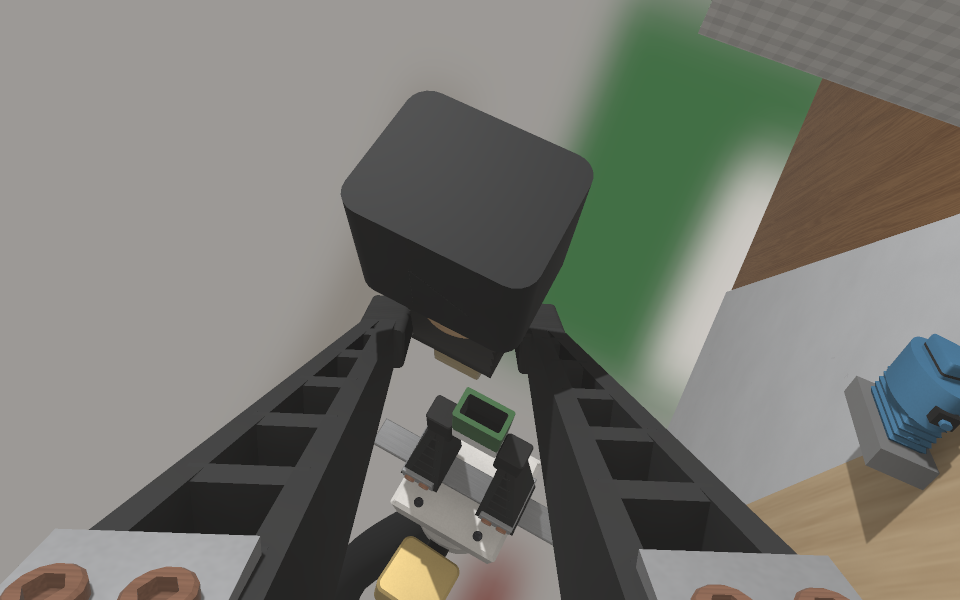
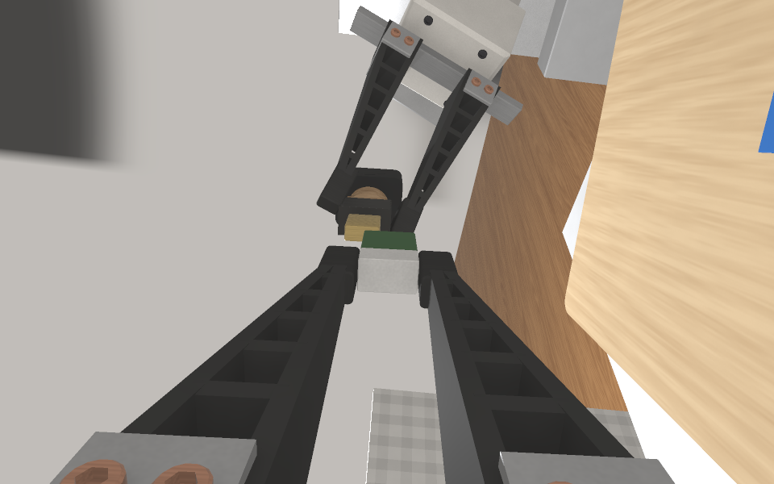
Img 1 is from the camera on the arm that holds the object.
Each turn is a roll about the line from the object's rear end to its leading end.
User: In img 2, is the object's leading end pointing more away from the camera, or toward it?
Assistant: toward
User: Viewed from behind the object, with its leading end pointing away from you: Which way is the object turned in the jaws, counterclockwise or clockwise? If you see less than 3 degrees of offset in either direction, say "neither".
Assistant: clockwise
